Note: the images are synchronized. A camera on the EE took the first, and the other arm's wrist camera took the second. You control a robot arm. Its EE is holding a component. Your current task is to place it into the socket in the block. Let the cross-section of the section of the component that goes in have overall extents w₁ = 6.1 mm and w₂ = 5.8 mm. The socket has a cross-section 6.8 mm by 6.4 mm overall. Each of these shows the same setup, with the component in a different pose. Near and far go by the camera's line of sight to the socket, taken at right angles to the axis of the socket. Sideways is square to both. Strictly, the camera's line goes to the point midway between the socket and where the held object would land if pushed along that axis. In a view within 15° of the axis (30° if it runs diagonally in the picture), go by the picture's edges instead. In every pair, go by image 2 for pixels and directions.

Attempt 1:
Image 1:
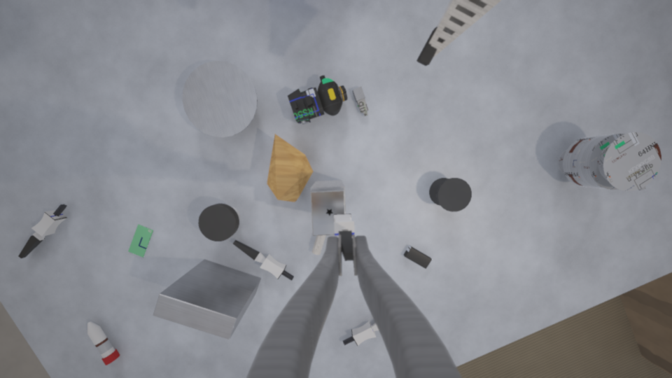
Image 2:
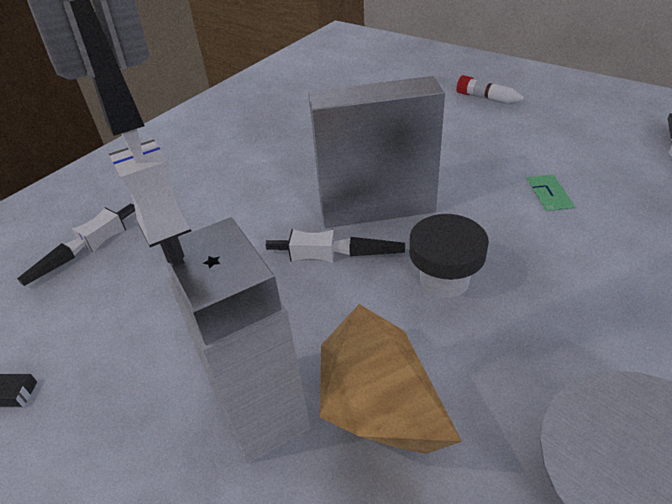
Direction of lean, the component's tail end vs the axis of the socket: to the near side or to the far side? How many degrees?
0°
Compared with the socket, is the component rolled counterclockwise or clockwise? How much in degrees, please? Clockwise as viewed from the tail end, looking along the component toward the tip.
0°
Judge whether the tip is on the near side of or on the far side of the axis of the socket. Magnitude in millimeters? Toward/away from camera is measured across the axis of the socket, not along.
4.9 mm to the far side
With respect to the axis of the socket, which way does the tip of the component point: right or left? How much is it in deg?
0°
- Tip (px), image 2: (177,261)
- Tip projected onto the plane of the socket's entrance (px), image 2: (177,263)
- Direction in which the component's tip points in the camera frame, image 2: [0.06, 0.73, 0.68]
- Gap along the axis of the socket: 0.8 mm

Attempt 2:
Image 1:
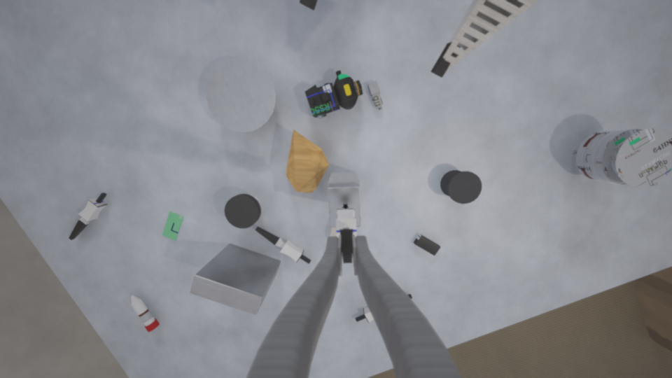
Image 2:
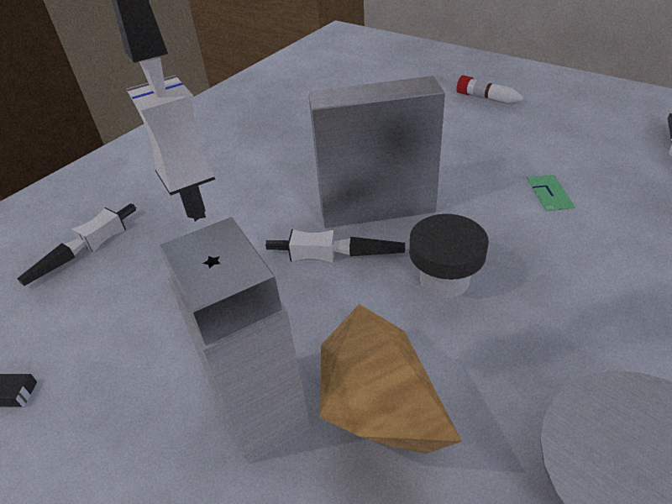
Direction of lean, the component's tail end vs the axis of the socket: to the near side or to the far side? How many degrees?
0°
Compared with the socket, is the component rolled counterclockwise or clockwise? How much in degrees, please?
0°
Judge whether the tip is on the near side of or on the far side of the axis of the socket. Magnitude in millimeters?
0.0 mm
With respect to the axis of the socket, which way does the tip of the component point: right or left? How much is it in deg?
0°
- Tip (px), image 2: (197,215)
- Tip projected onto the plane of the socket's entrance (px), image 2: (212,261)
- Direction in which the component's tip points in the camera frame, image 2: [0.06, 0.73, 0.68]
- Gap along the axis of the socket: 20.1 mm

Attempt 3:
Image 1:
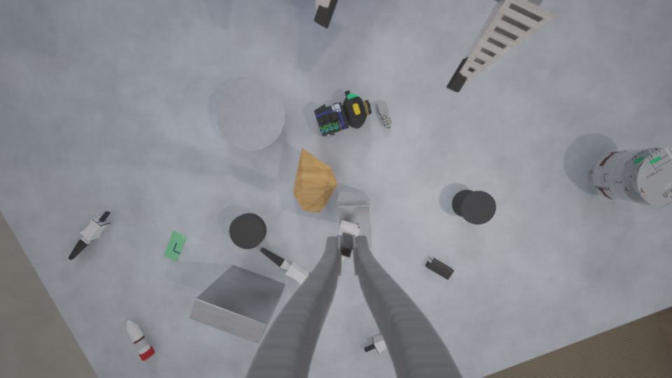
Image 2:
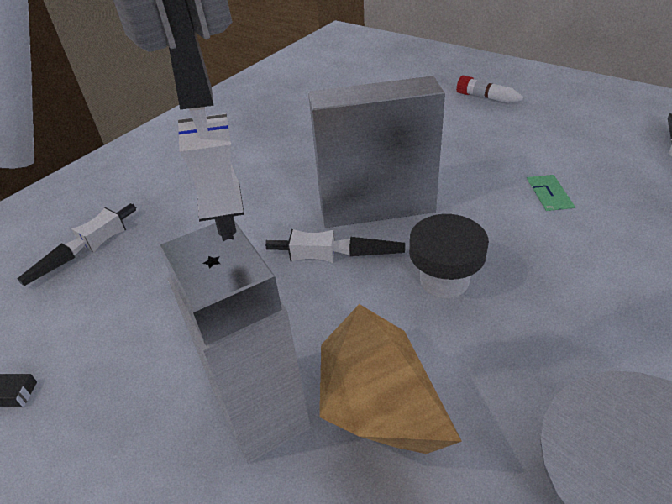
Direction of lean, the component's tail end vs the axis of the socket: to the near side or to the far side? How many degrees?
7° to the near side
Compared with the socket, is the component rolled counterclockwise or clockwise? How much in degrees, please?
18° clockwise
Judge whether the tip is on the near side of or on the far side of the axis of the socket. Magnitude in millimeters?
1.1 mm to the far side
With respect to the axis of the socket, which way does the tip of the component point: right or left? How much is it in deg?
1° left
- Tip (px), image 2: (227,235)
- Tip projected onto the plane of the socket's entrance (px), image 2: (232,253)
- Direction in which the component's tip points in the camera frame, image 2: [0.00, 0.66, 0.75]
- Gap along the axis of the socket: 8.4 mm

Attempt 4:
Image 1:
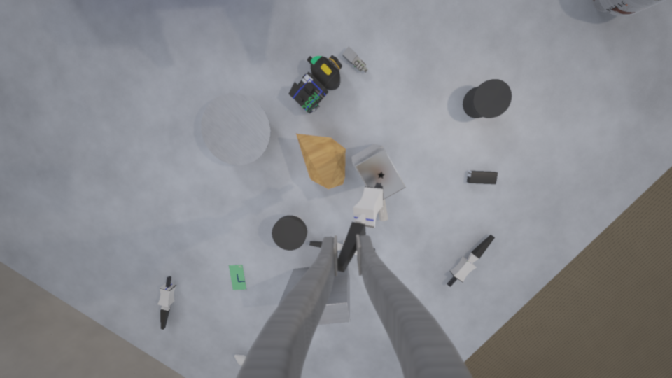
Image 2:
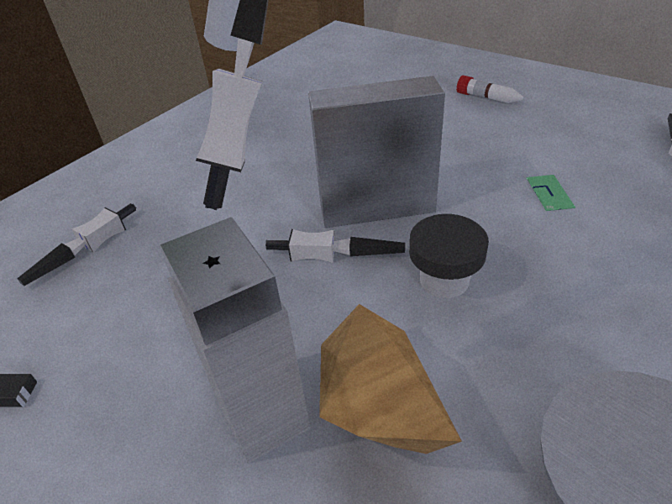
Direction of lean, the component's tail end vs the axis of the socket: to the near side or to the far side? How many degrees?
14° to the far side
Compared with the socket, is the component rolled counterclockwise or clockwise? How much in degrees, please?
28° clockwise
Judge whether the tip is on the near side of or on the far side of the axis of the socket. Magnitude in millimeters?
3.3 mm to the far side
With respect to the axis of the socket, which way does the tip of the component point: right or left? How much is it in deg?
26° left
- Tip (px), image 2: (211,207)
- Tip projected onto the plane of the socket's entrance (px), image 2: (224,251)
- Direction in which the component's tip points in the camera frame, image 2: [-0.28, 0.90, 0.34]
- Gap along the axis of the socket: 19.7 mm

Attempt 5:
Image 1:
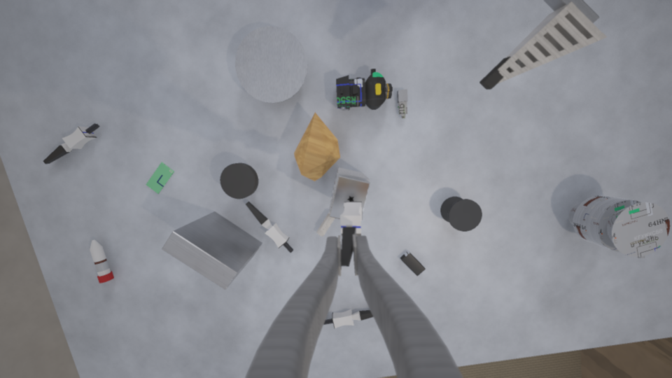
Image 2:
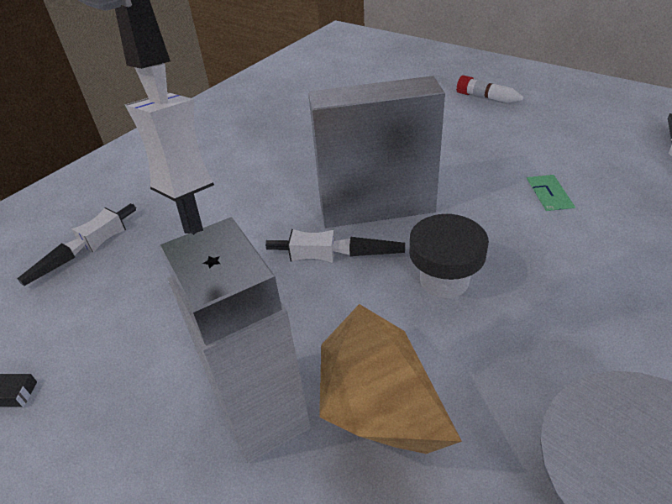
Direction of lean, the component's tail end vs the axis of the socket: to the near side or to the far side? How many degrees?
11° to the far side
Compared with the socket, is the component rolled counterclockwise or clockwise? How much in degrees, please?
15° counterclockwise
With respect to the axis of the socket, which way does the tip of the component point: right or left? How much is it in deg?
2° left
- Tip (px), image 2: (194,230)
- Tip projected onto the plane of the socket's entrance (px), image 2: (205,263)
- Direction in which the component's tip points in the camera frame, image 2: [0.09, 0.84, 0.53]
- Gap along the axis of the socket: 14.7 mm
